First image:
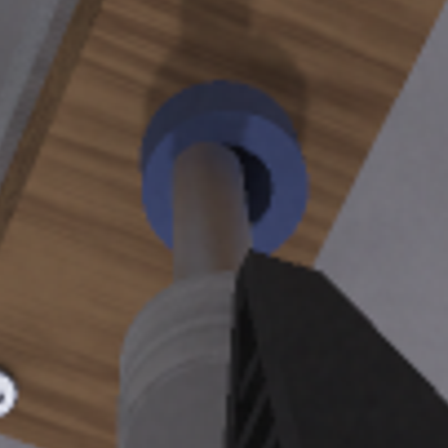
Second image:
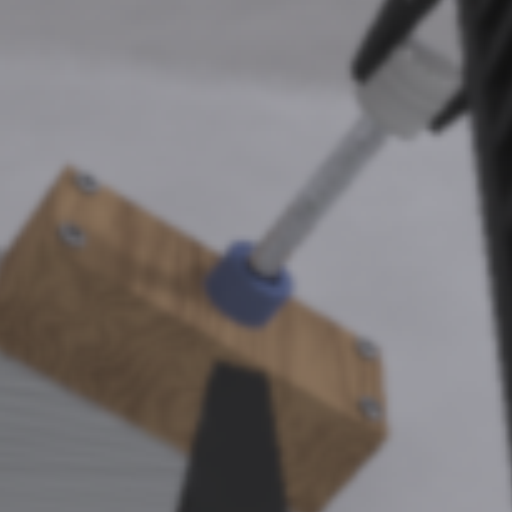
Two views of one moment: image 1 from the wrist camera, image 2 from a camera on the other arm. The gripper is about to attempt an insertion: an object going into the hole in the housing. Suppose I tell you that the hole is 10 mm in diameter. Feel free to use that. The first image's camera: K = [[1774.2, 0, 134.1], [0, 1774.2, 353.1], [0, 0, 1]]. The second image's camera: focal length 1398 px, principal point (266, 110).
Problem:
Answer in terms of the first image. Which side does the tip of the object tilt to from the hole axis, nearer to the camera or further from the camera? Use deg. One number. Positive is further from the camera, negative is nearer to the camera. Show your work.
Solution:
Tip at (206, 176)
50 mm back along its center line: (224, 386)
If it were straight, that would be at (240, 394)
The difference has a component of 10.3 px nearer to the camera
At about 11.33 px/mm, that's 10.3 / 11.33 = 0.9 mm
Its back end leans asin(0.9 / 50) = 1° that way, so its tip points further from the camera
So: +1
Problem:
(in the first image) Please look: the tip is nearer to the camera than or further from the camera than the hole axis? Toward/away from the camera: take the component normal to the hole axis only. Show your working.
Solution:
The first image: tip at (206, 176), hole at (225, 190)
The second image: tip at (262, 264), hole at (262, 268)
Let g be the gap along the axis, d the offset away from the first image's camera, and s the offset to the right in the first image
s ≈ -1.7 mm
In the first image it looks -1.8 mm out along the axis: 0.35 g + 0.93 d + 0.01 s = -1.8
In the second image it looks 0.8 mm out along the axis: 0.89 g + 0.35 d + 0.28 s = 0.8
Solving: g = 2.6 mm, d = -2.9 mm
So: nearer
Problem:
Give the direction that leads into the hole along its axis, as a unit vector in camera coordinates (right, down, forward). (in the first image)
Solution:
[-0.02, -0.43, 0.90]
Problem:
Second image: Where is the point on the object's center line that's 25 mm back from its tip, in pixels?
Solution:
(327, 184)
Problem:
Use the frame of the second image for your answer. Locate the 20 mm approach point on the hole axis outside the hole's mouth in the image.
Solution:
(313, 205)
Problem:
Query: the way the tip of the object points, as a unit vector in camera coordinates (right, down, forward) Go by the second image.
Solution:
[-0.56, 0.73, 0.40]
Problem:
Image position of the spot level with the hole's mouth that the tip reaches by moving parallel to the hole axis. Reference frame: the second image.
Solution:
(256, 272)
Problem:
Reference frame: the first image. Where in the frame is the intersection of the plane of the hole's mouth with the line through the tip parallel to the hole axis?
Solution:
(205, 167)
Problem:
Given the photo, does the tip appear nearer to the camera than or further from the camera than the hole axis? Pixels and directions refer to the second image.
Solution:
nearer
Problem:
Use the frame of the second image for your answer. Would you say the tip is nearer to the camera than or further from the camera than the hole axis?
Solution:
nearer
